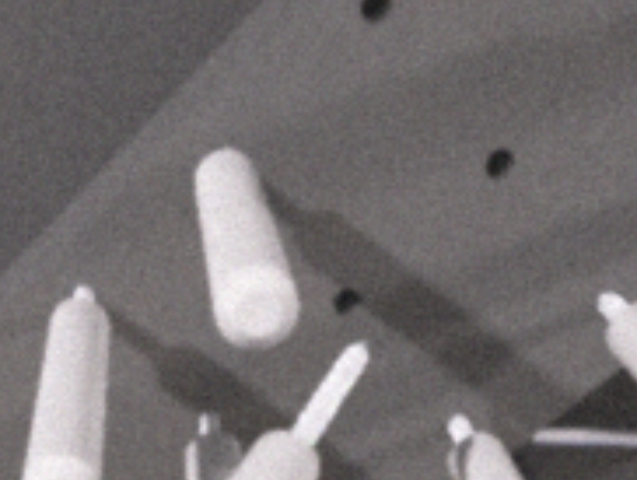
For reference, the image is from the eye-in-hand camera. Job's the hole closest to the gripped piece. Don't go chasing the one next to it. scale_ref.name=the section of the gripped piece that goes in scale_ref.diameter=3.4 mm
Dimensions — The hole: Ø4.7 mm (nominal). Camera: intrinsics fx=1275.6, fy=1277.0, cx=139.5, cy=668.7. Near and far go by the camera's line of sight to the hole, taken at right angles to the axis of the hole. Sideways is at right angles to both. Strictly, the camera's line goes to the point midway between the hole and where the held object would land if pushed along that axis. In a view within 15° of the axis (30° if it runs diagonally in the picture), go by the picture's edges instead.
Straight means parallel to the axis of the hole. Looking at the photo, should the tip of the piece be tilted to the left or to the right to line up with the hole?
To the left.

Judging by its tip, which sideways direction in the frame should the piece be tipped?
Left

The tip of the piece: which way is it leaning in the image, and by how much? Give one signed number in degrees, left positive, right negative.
-22°
